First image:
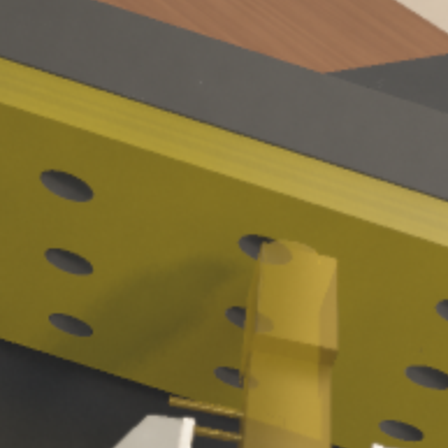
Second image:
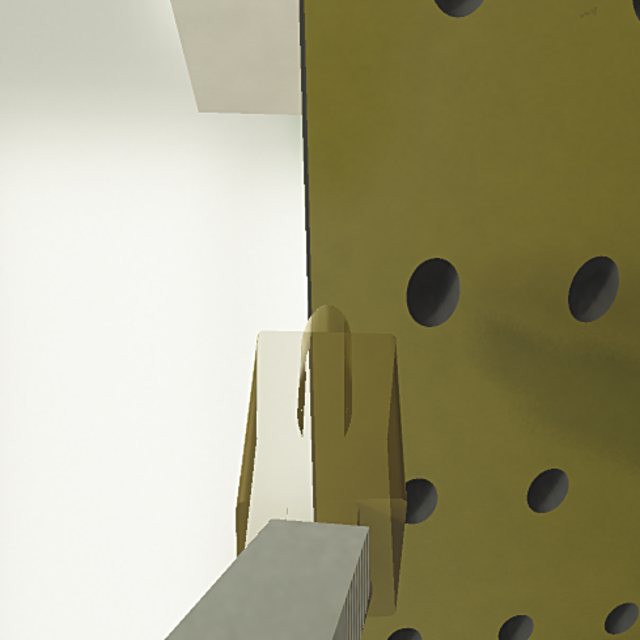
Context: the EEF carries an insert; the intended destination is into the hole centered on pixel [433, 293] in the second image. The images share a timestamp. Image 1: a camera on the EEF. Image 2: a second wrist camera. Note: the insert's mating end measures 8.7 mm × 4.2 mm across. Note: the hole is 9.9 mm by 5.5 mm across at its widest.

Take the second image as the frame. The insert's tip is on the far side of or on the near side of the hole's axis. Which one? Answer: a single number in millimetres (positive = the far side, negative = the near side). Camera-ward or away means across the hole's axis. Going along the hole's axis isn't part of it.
-7
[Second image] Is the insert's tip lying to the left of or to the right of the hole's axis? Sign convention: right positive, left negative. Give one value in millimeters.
-10
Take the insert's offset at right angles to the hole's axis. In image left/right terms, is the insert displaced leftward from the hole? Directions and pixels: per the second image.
Yes
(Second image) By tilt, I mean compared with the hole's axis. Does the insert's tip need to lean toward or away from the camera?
It needs to lean toward the camera.
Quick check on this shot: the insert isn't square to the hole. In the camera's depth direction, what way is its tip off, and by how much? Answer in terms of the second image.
Away from the camera, 11°
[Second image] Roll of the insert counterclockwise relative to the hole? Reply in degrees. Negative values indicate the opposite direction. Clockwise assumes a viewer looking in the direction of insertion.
-3
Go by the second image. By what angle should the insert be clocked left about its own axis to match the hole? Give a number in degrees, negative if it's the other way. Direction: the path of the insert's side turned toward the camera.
3
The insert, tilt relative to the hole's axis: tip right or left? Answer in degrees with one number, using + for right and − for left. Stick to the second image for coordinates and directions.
1
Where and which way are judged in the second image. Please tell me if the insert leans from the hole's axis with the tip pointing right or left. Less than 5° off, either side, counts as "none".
none
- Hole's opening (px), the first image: [265, 249]
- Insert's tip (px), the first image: [292, 252]
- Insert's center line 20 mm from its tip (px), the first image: [288, 341]
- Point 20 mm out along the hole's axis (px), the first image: [234, 324]
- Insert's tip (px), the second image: [326, 344]
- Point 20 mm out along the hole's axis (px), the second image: [454, 448]
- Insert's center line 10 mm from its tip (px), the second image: [324, 416]
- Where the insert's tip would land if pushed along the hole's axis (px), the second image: [324, 253]
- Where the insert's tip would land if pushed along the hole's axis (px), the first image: [309, 208]
